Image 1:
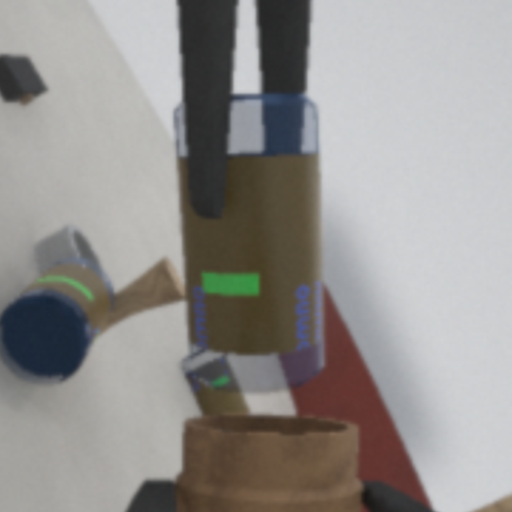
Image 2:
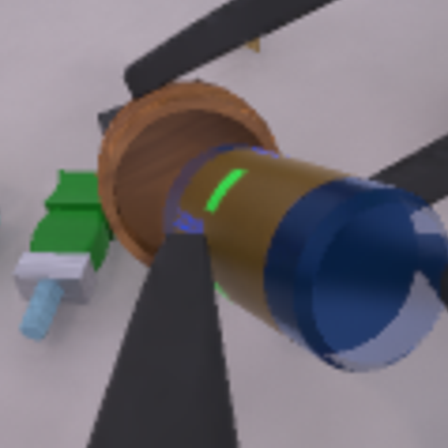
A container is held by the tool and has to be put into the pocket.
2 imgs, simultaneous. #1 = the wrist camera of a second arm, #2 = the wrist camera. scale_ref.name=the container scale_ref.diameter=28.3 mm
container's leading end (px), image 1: (256, 373)
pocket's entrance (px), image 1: (271, 423)
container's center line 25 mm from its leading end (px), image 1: (252, 257)
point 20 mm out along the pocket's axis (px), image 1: (273, 332)
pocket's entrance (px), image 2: (195, 190)
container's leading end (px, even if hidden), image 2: (226, 213)
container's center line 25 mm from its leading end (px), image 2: (283, 239)
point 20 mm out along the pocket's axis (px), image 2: (204, 214)
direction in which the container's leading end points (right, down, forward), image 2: [-0.32, -0.16, 0.93]
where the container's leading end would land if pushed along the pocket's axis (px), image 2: (219, 199)
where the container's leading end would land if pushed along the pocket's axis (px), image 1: (254, 425)
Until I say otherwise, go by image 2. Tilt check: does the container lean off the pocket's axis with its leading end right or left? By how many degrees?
16.8° left
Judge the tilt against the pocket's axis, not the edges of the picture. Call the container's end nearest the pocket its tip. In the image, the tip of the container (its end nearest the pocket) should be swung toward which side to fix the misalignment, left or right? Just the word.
right
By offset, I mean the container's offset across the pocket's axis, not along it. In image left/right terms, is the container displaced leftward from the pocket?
No
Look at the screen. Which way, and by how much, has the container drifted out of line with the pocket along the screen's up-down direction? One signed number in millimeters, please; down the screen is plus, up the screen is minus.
+2.1 mm
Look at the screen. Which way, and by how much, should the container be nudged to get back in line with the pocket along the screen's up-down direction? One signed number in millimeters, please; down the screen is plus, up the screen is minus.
-2.1 mm
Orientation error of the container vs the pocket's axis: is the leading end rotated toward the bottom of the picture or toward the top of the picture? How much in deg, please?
3.1° down
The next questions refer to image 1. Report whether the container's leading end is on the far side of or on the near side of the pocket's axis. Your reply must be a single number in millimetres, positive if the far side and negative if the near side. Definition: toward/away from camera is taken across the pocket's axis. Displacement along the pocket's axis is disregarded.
-4.3
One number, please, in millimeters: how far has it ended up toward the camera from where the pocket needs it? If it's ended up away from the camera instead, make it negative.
+4.3 mm
